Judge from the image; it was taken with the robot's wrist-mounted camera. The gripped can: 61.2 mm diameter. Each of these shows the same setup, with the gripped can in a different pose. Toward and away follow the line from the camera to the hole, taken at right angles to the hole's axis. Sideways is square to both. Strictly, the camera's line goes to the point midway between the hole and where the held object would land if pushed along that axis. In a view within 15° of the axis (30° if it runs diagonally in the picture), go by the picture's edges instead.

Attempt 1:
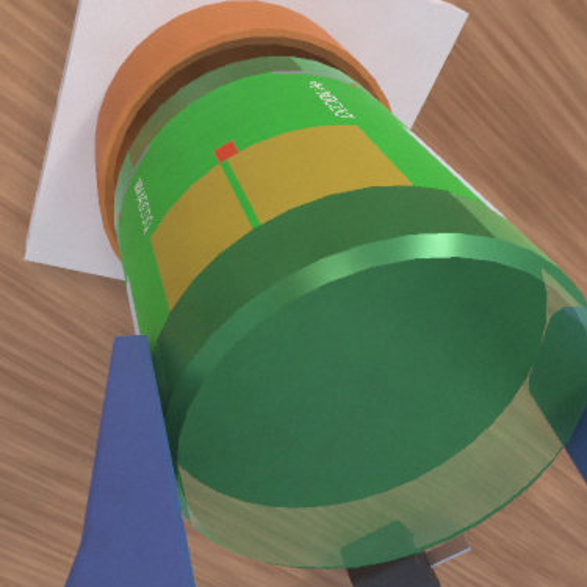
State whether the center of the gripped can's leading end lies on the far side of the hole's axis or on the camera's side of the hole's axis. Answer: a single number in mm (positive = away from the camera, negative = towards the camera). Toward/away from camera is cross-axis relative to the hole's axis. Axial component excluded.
-2.7

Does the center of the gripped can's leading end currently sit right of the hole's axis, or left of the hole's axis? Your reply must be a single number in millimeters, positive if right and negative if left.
0.0

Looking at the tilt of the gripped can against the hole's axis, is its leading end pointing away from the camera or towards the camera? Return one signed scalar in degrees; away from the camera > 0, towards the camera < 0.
-1

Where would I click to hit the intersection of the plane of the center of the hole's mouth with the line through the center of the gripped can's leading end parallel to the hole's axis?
[243, 180]

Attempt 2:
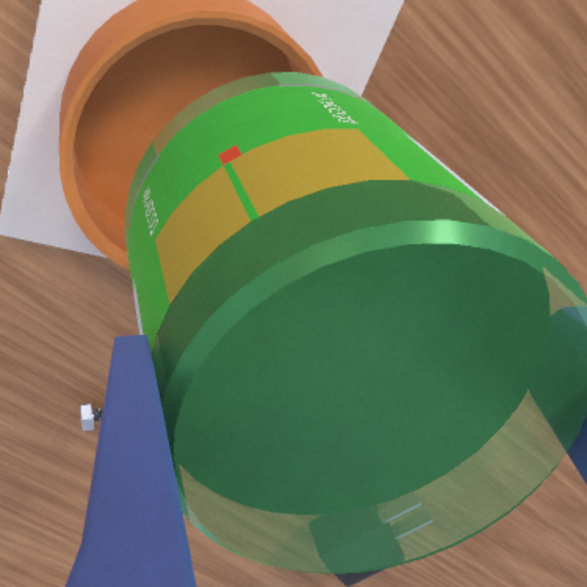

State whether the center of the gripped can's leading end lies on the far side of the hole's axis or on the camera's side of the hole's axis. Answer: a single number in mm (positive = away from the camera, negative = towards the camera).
+5.5

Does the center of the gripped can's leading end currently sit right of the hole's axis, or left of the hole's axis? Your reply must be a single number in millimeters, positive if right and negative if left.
+8.5

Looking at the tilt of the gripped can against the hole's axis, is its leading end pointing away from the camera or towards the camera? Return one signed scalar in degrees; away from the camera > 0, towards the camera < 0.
+2

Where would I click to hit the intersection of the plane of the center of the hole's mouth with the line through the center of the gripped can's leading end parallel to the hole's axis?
[238, 165]

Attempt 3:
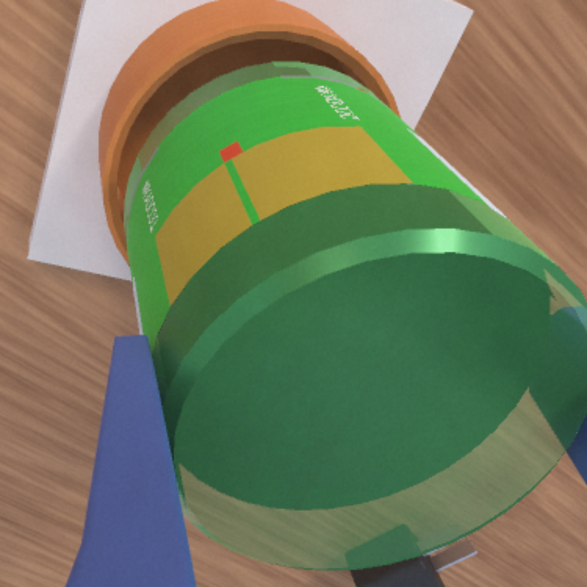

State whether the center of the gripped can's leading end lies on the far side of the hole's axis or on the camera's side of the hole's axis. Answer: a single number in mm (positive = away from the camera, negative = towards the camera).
0.0

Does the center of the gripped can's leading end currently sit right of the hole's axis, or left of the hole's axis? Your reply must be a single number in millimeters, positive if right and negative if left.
0.0

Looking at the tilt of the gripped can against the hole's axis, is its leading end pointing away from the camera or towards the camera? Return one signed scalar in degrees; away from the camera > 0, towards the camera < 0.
0

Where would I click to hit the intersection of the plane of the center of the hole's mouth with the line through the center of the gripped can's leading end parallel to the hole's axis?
[253, 186]

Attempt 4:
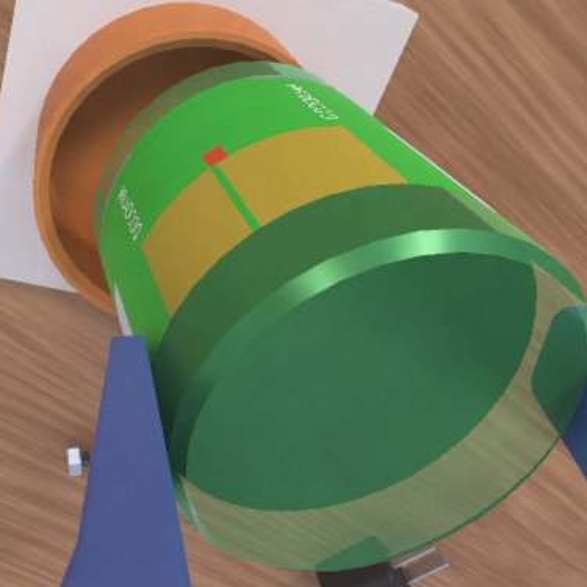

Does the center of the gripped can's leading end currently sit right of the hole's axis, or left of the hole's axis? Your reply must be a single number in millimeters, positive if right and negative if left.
+8.0

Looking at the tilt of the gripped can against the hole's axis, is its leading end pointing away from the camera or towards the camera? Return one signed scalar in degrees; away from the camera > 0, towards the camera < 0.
-3

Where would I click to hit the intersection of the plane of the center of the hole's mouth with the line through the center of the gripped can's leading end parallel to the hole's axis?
[228, 196]

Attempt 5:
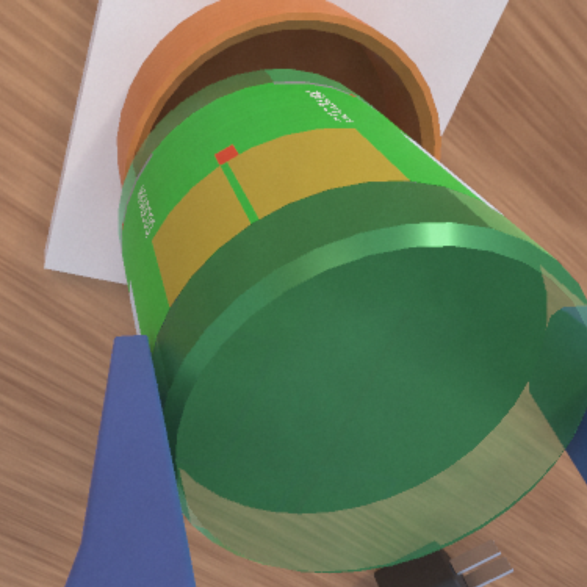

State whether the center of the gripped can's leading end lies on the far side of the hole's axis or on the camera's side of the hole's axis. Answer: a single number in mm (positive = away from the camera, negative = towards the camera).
+1.3

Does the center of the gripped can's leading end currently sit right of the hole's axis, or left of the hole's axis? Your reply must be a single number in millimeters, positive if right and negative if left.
-7.5

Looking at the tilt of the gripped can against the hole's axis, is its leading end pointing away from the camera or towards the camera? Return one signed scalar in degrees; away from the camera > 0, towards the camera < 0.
-1

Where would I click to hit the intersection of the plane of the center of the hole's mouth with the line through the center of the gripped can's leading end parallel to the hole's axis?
[254, 208]
